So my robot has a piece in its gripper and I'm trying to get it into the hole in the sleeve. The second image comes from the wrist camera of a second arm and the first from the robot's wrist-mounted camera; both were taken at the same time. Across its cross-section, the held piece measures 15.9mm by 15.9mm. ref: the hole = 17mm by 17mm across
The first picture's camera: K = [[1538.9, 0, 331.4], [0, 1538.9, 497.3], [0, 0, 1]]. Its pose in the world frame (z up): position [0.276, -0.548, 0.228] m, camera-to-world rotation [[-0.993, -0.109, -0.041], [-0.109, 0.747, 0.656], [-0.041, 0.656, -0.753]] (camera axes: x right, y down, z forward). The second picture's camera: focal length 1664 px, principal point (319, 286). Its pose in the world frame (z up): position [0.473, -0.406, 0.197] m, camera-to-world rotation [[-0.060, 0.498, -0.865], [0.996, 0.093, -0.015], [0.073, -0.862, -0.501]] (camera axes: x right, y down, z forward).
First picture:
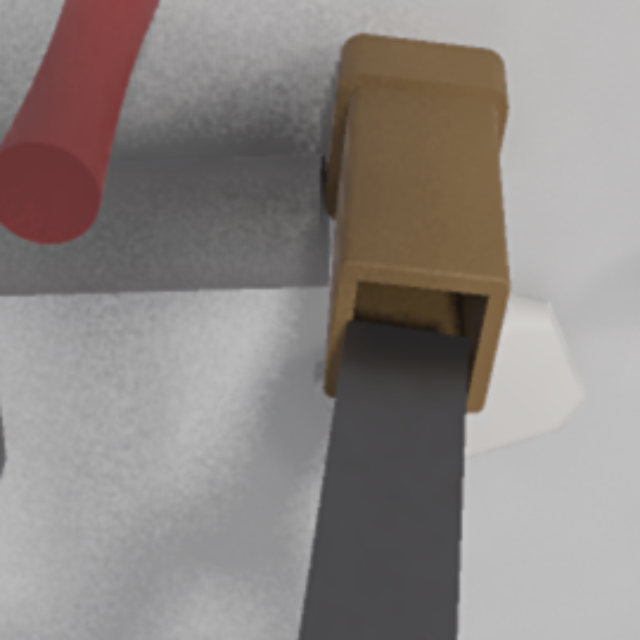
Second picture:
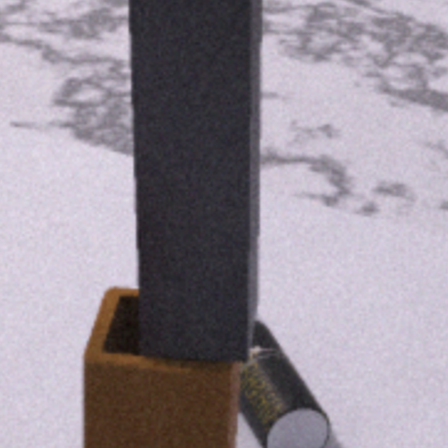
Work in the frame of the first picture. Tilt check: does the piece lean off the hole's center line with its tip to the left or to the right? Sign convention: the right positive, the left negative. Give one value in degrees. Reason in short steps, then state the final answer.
Tip at (399, 377)
30 mm back along its center line: (385, 520)
If it were straight, that would be at (397, 529)
The difference has a component of 12.3 px to the left
At about 8.5 px/mm, that's 12.3 / 8.5 = 1.4 mm
Its rear end leans asin(1.4 / 30) = 3° that way, so its tip points to the right
Answer: 3

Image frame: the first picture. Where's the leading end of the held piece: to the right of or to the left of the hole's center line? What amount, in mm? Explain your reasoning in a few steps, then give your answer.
Tip at (399, 377), hole at (414, 341)
Gap along the axis ≈ 0.9 mm
Pushed straight in, it lands at (399, 373)
Its miss has a component of 13.9 px to the left
Scale that way ≈ 7.58 px/mm
Offset = 13.9 / 7.58 = 1.8 mm
Answer: 1.8 mm left

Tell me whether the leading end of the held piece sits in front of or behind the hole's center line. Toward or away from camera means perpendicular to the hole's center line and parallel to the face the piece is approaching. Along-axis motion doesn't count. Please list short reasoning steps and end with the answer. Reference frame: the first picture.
The first picture: tip at (399, 377), hole at (414, 341)
The second picture: tip at (200, 330), hole at (166, 327)
Let g be the gap along the axis, d the offset away from the first picture's camera, and s the offset to the right in the first picture
s ≈ -1.8 mm
In the first picture it looks 4.7 mm out along the axis: 0.58 g + 0.82 d + 0.01 s = 4.7
In the second picture it looks -0.2 mm out along the axis: 0.85 g + 0.01 d + 0.53 s = -0.2
Solving: g = 0.8 mm, d = 5.2 mm
Answer: behind

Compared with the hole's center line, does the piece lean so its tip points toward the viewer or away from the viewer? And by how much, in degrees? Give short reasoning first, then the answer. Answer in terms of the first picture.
Tip at (399, 377)
30 mm back along its center line: (385, 520)
If it were straight, that would be at (397, 529)
The difference has a component of 8.7 px toward the viewer
At about 6.31 px/mm, that's 8.7 / 6.31 = 1.4 mm
Its rear end leans asin(1.4 / 30) = 3° that way, so its tip points away from the viewer
Answer: 3° away

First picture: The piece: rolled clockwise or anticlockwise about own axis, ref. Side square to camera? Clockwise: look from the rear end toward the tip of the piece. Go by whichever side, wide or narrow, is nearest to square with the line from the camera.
clockwise
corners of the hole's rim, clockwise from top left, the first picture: (357, 280), (489, 295), (467, 400), (342, 386)
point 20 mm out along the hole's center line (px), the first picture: (414, 437)
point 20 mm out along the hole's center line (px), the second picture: (169, 210)
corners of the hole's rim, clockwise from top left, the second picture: (119, 294), (227, 304), (215, 363), (101, 352)
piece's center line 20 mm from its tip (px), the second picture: (199, 215)
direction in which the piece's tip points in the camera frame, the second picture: [-0.03, 0.84, 0.55]
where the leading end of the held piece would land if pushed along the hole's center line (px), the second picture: (200, 334)

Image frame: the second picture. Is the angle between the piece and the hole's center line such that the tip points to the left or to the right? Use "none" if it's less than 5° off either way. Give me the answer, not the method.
none

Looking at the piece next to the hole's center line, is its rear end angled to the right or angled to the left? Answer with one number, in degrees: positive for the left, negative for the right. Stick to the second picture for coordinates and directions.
3
